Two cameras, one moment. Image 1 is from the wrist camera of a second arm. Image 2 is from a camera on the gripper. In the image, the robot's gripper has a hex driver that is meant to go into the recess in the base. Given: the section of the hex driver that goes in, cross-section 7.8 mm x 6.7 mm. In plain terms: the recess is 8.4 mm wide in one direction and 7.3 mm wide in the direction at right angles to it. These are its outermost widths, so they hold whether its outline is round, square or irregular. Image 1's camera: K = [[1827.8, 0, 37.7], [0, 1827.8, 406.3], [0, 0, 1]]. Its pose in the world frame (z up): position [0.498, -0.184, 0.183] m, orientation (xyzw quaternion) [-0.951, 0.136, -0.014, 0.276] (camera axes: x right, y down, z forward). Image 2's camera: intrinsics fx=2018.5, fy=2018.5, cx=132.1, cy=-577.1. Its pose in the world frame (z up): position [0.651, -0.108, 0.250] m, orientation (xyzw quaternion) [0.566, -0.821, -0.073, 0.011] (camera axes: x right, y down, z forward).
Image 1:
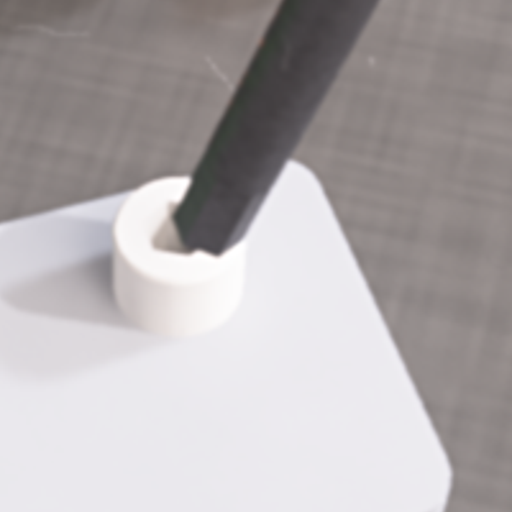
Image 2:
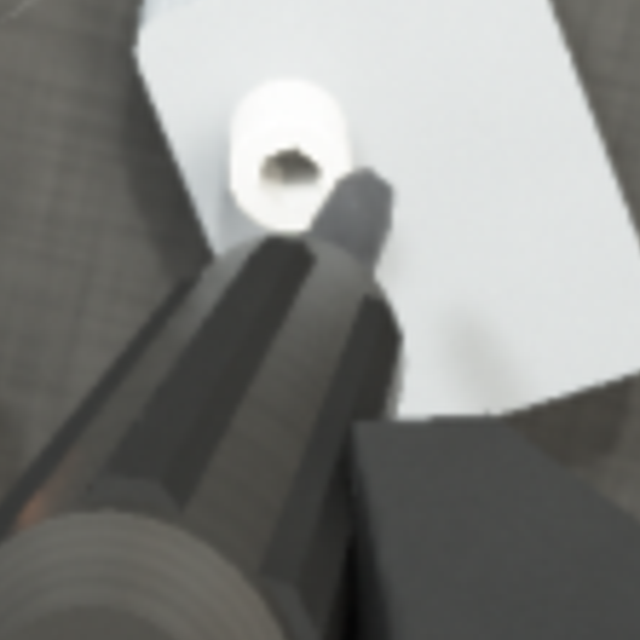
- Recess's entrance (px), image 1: (178, 228)
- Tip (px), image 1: (204, 233)
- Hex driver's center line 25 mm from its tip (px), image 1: (302, 51)
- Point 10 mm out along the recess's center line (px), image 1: (180, 169)
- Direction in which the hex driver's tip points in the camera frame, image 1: [-0.29, 0.59, 0.75]
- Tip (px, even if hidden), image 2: (364, 200)
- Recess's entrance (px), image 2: (290, 177)
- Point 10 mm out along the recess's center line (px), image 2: (291, 222)
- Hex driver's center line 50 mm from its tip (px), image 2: (317, 297)
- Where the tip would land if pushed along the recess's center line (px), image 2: (360, 157)
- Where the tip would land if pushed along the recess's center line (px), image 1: (201, 291)

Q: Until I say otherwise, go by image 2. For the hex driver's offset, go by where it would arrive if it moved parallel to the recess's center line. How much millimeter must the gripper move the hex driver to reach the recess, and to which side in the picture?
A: 8.4 mm to the left

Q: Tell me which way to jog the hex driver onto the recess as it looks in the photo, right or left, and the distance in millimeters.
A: Left, 8.4 millimeters

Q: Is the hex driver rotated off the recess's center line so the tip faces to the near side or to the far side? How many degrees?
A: Far side, 19°

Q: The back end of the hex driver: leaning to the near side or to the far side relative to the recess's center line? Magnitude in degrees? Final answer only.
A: Near side, 19°

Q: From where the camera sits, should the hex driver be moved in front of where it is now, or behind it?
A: behind

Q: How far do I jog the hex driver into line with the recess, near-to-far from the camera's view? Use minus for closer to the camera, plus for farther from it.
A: +2.3 mm

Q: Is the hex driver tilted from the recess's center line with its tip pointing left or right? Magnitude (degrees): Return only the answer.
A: Right, 6°

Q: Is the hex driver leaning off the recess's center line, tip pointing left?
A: No
